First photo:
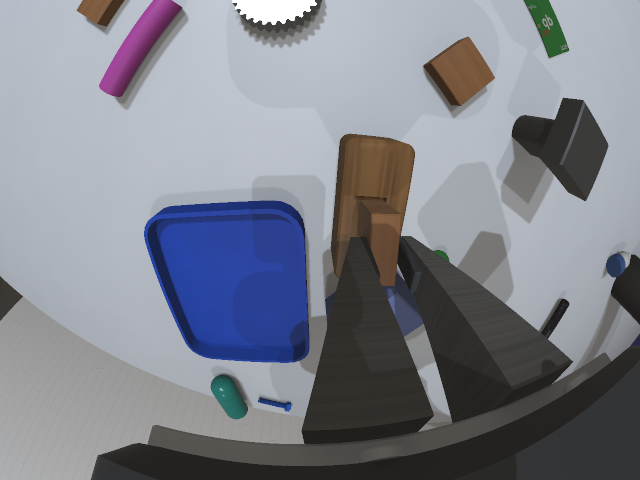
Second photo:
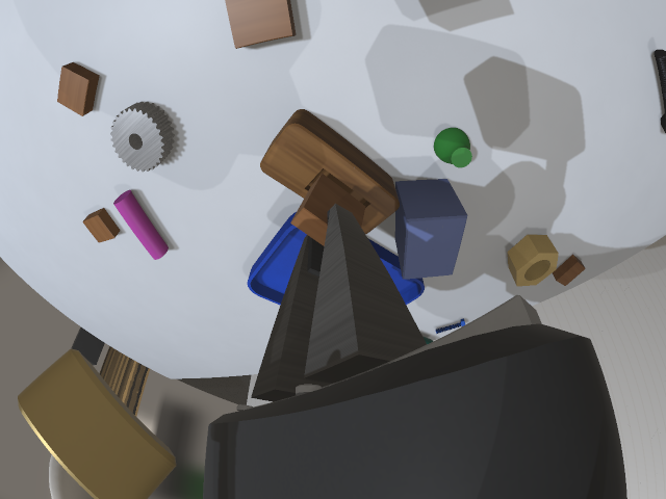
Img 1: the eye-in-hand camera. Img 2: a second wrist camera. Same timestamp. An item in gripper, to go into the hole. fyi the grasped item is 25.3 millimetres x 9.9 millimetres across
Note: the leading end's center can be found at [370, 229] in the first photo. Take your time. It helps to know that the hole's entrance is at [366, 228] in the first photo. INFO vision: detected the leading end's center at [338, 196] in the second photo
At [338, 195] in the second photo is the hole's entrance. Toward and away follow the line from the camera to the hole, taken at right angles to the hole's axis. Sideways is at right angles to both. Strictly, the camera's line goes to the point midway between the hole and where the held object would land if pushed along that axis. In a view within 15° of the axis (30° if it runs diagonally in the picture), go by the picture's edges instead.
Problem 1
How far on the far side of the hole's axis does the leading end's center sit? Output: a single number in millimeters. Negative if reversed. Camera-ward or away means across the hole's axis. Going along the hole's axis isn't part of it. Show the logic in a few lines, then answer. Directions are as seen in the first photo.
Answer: The first photo: leading end at [370, 229], hole at [366, 228]
The second photo: leading end at [338, 196], hole at [338, 195]
Let g be the gap along the axis, d the offset away from the first photo's camera, and s the offset to the right in the first photo
s ≈ 1.5 mm
In the first photo it looks 1.0 mm out along the axis: 0.46 g + 0.89 d - 0.01 s = 1.0
In the second photo it looks 0.0 mm across the axis (right is positive): 0.99 d + 0.14 s = 0.0
Solving: g = 2.6 mm, d = -0.2 mm
Answer: -0.2

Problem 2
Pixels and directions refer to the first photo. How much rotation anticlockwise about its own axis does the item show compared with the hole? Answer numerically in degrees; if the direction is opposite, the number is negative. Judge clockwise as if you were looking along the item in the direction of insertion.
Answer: 4

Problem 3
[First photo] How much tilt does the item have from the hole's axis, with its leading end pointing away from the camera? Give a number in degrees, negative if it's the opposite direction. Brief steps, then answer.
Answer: If it were straight, the item would be seen about 28° from end-on
It's seen about 18° from end-on
Its tail end leans 28 - 18 = 10° nearer to the camera, so its leading end points further from the camera
Answer: 10

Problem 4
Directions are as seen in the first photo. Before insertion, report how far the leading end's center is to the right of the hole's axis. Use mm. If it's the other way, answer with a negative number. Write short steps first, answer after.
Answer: Leading end at [370, 229], hole at [366, 228]
Gap along the axis ≈ 2.6 mm
Pushed straight in, it lands at [369, 226]
Its miss has a component of 3.4 px to the right
Scale that way ≈ 2.25 px/mm
Offset = 3.4 / 2.25 = 1.5 mm
Answer: 1.5
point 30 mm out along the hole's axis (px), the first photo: [382, 265]
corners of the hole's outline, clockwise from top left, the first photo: [354, 195], [386, 197], [376, 257], [347, 256]
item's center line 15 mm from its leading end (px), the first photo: [376, 239]
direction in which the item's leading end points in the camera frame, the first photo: [0.03, -0.30, 0.95]
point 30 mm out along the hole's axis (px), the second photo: [337, 238]
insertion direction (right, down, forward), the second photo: [0.03, -0.71, 0.70]
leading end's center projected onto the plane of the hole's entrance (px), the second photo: [338, 193]
